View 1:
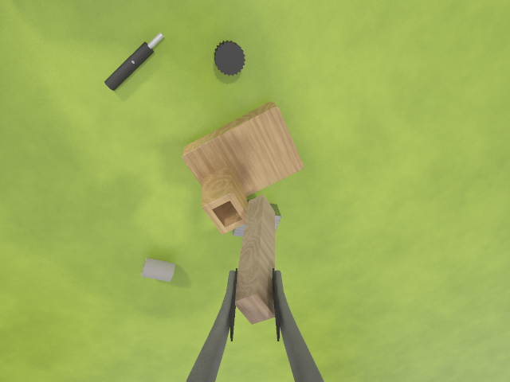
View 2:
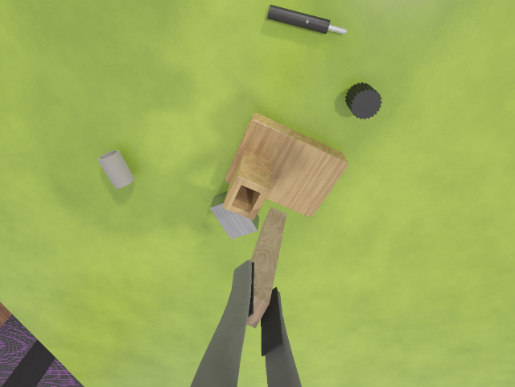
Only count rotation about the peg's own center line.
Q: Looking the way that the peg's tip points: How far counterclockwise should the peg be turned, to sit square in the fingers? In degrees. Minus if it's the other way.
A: -30
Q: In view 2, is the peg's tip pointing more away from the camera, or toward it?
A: away
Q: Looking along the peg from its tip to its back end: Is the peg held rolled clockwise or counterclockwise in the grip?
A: clockwise
